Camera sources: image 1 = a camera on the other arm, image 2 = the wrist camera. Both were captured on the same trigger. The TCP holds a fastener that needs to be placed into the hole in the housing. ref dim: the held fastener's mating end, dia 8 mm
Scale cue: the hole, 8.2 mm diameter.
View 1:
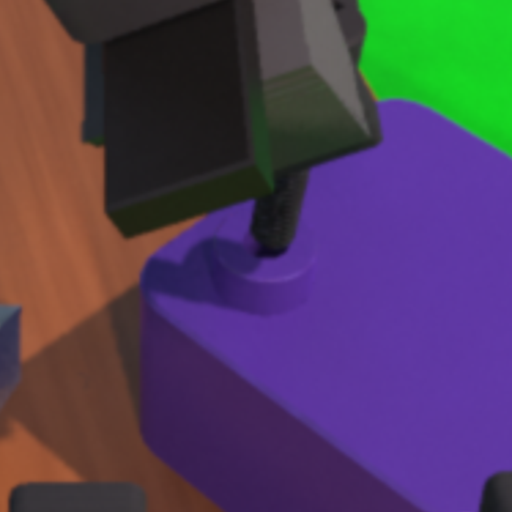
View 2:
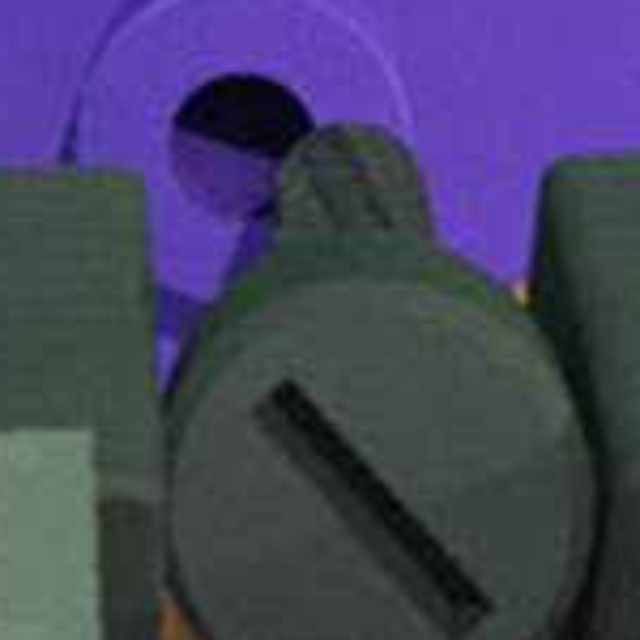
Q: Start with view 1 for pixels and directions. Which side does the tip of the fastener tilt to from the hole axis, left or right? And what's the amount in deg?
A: Left, 5°
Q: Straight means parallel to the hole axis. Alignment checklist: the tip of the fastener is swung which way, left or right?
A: left
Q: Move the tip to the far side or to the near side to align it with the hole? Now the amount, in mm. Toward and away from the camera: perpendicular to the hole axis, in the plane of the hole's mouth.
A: Far side, 5.6 mm
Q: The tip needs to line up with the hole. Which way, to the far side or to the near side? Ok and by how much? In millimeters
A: Far side, 5.6 mm
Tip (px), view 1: [272, 232]
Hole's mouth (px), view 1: [266, 242]
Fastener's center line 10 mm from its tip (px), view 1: [281, 189]
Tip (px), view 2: [351, 195]
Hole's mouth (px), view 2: [243, 146]
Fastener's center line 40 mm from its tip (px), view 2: [367, 456]
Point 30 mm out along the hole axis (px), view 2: [230, 360]
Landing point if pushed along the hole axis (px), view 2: [347, 146]
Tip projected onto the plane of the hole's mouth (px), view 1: [269, 265]
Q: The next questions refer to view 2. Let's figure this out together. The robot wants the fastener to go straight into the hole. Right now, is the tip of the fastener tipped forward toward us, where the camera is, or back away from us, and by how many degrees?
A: Back away from us, 5 degrees.
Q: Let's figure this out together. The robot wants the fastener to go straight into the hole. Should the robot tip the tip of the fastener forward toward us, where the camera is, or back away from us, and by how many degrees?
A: Forward toward us, 5 degrees.
